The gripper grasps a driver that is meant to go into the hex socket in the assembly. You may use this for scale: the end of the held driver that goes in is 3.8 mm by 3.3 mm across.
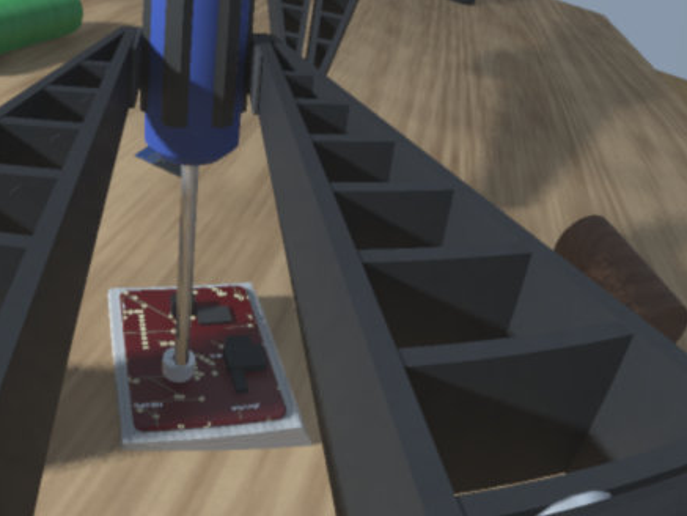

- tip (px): [181, 362]
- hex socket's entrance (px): [179, 357]
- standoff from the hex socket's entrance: 1.5 mm
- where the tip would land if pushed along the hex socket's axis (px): [181, 365]
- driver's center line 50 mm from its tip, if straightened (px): [193, 213]

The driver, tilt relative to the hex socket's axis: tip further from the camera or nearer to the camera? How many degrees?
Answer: nearer, 5.2 deg

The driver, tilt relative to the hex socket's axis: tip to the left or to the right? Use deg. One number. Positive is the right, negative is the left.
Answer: +1.4

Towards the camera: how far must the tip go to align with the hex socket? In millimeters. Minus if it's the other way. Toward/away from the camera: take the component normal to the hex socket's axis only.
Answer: -2.9

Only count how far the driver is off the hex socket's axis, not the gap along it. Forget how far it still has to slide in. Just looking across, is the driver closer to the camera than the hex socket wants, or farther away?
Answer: closer

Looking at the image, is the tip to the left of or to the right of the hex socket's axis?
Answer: right

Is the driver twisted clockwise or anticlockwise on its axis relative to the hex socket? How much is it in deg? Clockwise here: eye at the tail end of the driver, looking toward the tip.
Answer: Hard to tell from this view: probably between 16.0 deg clockwise and 21.0 deg anticlockwise. A closer look or another angle would help.
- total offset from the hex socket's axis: 3.0 mm
